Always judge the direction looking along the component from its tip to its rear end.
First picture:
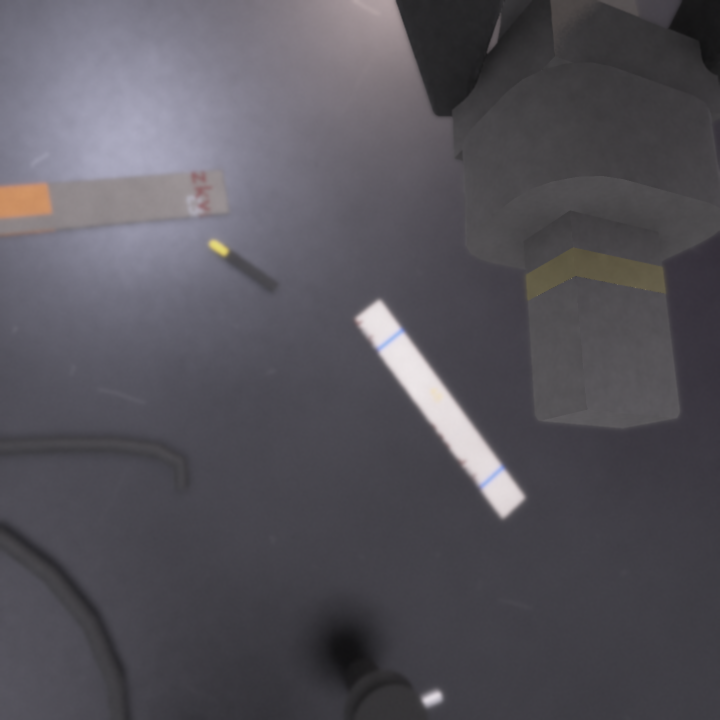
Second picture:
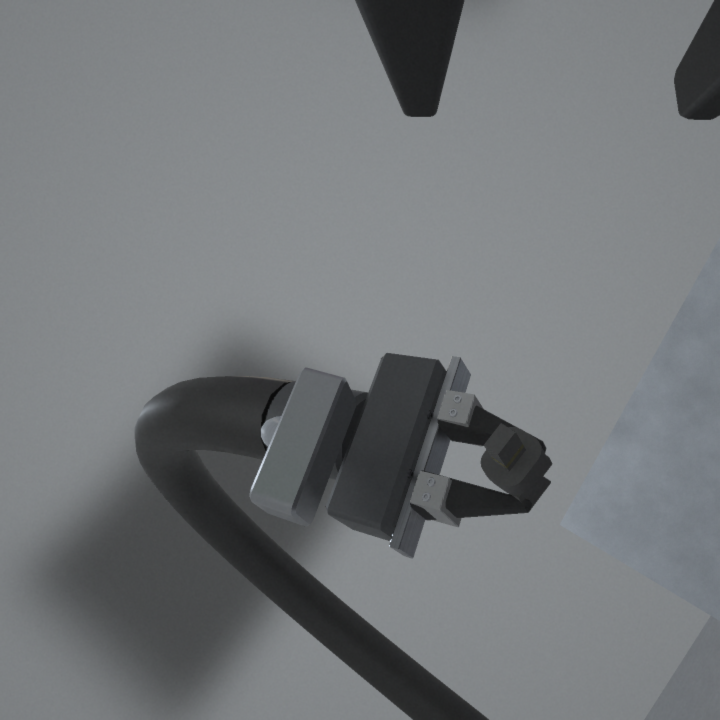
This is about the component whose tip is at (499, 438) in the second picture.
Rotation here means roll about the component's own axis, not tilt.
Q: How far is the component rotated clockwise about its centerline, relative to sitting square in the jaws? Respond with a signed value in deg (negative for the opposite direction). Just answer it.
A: 22
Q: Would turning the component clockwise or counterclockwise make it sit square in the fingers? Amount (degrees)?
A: 22° counterclockwise
